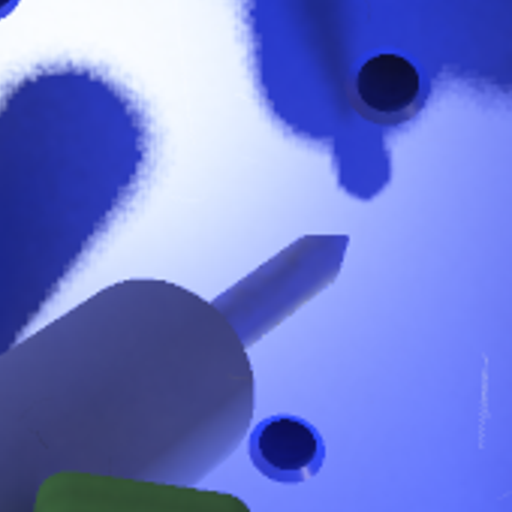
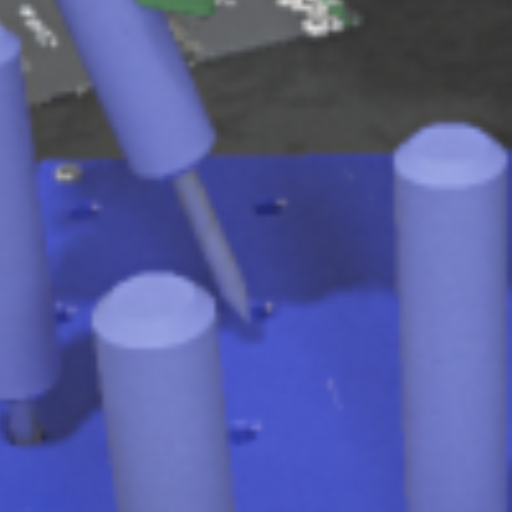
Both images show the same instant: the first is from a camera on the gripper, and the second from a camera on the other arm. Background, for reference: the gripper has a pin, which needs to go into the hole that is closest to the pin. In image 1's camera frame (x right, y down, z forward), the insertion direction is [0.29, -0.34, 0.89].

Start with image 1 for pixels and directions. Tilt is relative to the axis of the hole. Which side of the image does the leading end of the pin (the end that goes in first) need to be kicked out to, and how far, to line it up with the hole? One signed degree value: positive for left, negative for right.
16°
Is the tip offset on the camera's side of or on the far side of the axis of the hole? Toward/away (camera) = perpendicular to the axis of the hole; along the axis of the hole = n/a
far side
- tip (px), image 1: (345, 238)
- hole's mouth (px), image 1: (387, 86)
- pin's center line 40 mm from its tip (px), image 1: (78, 437)
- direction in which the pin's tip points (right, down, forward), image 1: [0.55, -0.27, 0.79]
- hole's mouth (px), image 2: (254, 310)
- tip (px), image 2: (247, 322)
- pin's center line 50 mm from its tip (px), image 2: (117, 24)
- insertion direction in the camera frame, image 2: [-0.01, 0.81, 0.59]
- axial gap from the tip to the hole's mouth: 0.47 cm
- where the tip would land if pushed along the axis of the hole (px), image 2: (250, 349)
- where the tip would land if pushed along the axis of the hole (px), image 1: (351, 215)
